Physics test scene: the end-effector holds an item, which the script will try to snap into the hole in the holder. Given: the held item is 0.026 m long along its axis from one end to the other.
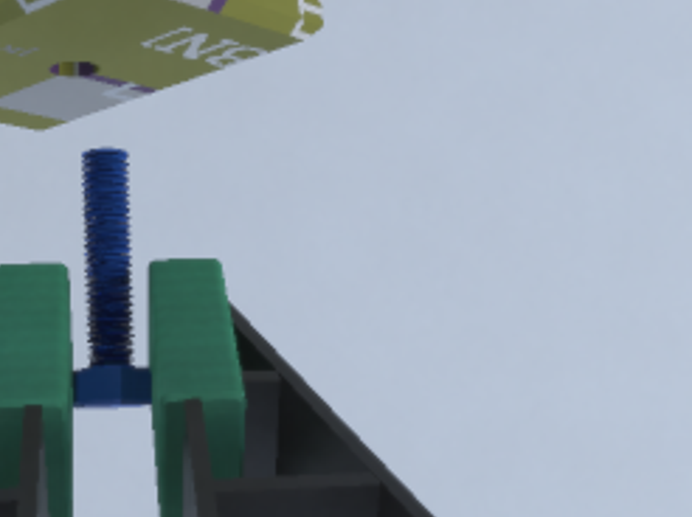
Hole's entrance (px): (74, 69)
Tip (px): (104, 153)
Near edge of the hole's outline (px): (74, 61)
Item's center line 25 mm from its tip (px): (112, 397)
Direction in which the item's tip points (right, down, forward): [-0.04, -0.99, 0.15]
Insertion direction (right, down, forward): [-0.04, -0.98, 0.17]
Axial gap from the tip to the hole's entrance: 8.7 mm
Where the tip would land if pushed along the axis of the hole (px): (102, 71)
